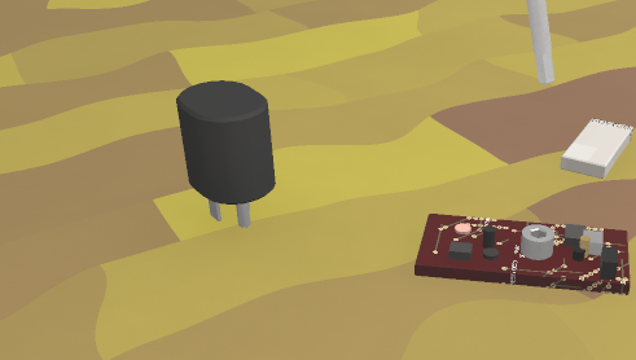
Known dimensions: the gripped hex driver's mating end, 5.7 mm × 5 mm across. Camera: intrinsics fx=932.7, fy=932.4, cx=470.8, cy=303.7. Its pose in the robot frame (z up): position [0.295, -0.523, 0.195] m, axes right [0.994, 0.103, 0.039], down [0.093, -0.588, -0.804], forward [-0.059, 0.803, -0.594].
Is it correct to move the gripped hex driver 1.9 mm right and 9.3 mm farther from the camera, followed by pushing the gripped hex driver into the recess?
No. Tilt the gripped hex driver's top 12 deg right, pivoting on its lower end. Then make that move, and push it straight in.
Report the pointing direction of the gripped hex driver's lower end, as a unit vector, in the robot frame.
[0.22, -0.02, -0.98]
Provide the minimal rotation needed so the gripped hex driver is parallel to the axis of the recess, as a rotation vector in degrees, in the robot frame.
[1, 12, 0]
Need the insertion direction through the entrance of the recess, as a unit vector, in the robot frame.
[0.00, 0.00, -1.00]
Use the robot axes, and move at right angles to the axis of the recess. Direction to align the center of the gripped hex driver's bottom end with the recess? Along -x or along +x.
+x
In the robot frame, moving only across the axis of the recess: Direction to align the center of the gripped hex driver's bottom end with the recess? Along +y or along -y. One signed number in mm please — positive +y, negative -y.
9.3
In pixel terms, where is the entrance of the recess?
(538, 233)
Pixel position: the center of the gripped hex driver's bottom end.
(546, 81)
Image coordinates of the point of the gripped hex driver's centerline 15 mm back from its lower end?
(540, 35)
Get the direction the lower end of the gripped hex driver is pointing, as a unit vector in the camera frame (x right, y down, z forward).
[0.17, 0.82, 0.55]
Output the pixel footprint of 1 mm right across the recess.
2.7
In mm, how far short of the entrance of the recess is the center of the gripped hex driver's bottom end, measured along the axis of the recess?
62.7 mm
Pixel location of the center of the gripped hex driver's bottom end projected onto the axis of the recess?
(554, 70)
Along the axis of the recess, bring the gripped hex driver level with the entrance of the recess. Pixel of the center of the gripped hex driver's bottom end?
(531, 246)
